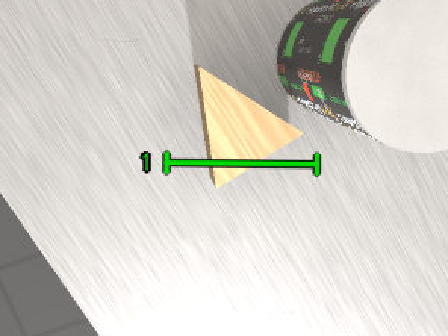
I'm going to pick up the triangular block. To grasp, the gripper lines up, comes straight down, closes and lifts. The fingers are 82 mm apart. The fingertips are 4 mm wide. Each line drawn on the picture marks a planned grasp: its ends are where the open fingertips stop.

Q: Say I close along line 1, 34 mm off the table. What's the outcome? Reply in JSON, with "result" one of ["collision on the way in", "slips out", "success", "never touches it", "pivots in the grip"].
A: {"result": "never touches it"}
